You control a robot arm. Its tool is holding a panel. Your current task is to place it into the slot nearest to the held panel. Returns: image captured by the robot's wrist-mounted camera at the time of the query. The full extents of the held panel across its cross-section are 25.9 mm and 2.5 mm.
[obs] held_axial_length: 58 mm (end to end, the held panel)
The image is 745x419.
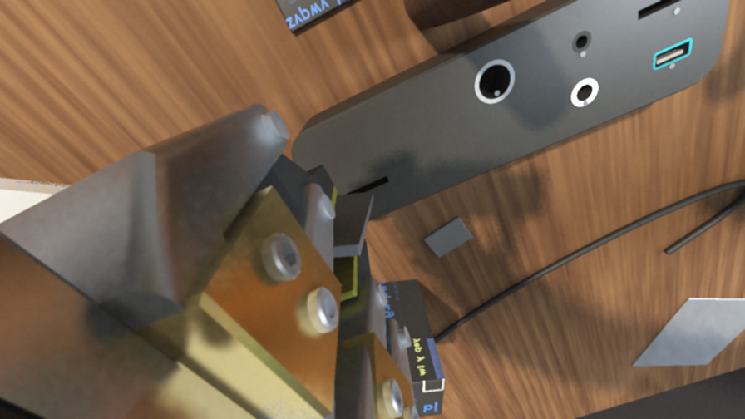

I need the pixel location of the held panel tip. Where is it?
(342, 197)

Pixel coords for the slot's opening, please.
(361, 190)

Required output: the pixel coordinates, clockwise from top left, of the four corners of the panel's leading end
(310, 197), (373, 191), (373, 197), (311, 203)

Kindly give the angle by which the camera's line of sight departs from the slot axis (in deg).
25°

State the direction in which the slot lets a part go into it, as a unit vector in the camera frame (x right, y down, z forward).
[-0.06, -0.48, 0.87]

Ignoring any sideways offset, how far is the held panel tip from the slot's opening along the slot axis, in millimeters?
14.1 mm

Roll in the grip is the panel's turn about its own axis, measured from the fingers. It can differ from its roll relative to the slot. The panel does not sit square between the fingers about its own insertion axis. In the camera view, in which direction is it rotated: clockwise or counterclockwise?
Clockwise

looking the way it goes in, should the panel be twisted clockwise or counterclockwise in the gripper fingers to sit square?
counterclockwise

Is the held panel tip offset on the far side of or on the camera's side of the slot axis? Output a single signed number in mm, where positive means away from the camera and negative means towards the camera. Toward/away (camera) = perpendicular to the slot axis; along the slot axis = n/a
-3.2

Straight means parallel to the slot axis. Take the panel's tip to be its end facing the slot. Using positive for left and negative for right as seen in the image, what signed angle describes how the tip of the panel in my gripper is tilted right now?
-7°

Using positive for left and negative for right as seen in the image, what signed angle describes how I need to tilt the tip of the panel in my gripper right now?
7°

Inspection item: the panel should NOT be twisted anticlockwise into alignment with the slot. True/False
False

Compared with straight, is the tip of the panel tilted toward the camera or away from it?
The tip is tilted 14° away from the camera.
